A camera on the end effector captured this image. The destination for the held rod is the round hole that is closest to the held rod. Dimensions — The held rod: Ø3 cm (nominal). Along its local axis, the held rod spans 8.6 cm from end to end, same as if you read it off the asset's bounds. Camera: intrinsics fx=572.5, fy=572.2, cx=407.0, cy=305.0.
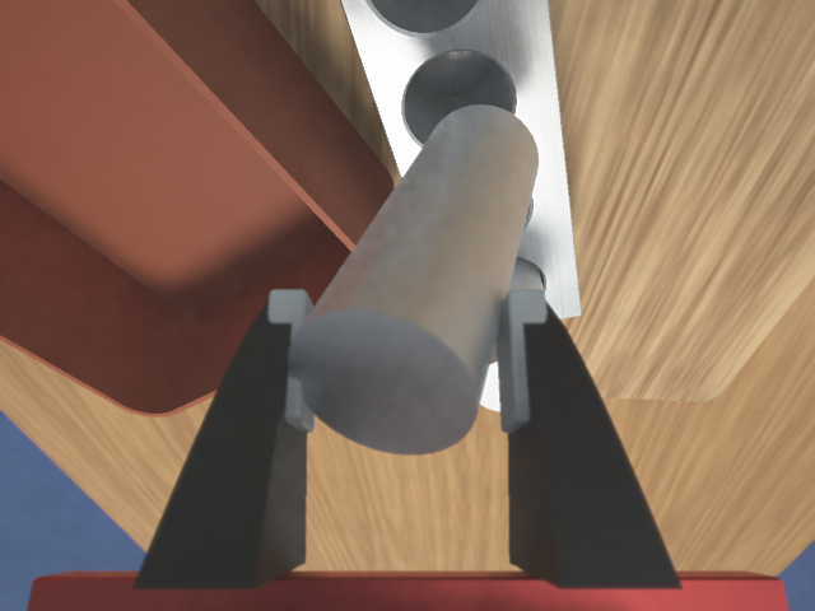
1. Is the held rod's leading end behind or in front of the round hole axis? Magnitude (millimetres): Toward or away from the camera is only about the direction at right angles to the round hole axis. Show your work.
Tip at (481, 161), round hole at (458, 108)
Gap along the axis ≈ 23.7 mm
Pushed straight in, it lands at (473, 118)
Its miss has a component of 13.5 px away from the viewer
Scale that way ≈ 3.2 px/mm
Offset = 13.5 / 3.2 = 4.2 mm
Answer: Behind, 4.2 mm
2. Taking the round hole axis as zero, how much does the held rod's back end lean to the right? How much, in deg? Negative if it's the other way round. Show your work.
Tip at (481, 161)
50 mm back along its center line: (436, 262)
If it were straight, that would be at (503, 292)
The difference has a component of 61.2 px to the left
At about 5.02 px/mm, that's 61.2 / 5.02 = 12.2 mm
Its back end leans asin(12.2 / 50) = 14° that way, so its tip points to the right
Answer: -14
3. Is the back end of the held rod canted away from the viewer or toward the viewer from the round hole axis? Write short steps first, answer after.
Tip at (481, 161)
50 mm back along its center line: (436, 262)
If it were straight, that would be at (503, 292)
The difference has a component of 32.6 px toward the viewer
At about 3.67 px/mm, that's 32.6 / 3.67 = 8.9 mm
Its back end leans asin(8.9 / 50) = 10° that way, so its tip points away from the viewer
Answer: Toward
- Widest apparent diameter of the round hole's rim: 111 px
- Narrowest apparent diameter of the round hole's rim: 102 px
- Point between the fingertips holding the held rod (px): (407, 305)
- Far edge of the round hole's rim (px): (466, 155)
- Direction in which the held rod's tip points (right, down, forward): [0.28, -0.59, 0.76]
